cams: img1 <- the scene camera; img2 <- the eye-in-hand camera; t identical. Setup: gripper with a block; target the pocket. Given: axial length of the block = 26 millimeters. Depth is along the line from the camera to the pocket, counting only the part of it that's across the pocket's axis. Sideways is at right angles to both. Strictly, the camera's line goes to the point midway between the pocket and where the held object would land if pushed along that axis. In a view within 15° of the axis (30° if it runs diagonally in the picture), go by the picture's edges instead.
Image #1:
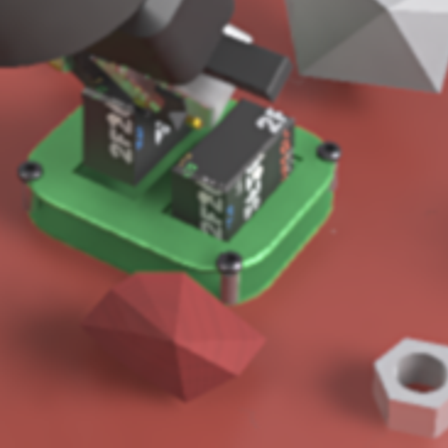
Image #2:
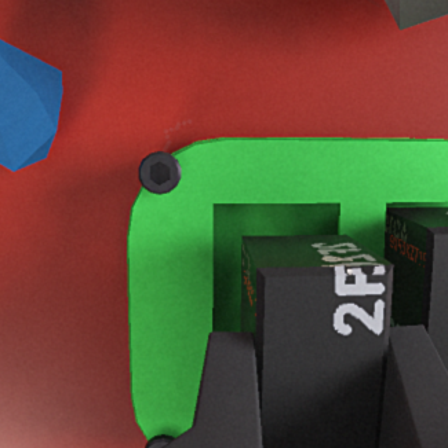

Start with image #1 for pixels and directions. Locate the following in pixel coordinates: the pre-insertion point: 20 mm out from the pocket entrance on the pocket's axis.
[143, 86]
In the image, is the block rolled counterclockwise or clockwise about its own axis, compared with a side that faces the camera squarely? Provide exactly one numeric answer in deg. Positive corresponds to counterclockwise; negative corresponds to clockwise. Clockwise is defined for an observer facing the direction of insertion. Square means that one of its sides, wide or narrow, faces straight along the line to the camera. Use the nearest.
-35
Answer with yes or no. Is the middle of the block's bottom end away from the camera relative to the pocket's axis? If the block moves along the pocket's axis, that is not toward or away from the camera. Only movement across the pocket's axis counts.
no
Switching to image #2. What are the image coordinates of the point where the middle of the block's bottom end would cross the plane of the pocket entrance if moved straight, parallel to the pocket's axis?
[287, 330]
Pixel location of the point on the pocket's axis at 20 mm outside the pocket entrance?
[293, 360]
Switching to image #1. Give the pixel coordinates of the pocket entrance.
[143, 146]
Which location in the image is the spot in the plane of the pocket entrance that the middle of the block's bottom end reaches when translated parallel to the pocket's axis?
[145, 154]
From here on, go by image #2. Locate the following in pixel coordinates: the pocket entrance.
[275, 317]
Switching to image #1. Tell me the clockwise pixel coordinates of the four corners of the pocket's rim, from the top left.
[70, 172], [152, 94], [214, 120], [135, 201]
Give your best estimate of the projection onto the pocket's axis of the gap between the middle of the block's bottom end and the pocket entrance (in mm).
3.7
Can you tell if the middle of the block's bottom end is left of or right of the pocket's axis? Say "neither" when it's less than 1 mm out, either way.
neither
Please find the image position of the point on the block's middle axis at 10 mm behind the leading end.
[145, 113]
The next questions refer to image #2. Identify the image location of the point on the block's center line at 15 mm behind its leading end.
[306, 371]
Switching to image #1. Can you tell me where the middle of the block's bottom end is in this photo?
[145, 143]
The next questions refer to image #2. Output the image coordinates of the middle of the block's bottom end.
[291, 337]
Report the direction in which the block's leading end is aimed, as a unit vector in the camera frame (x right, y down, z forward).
[0.00, -0.05, 1.00]
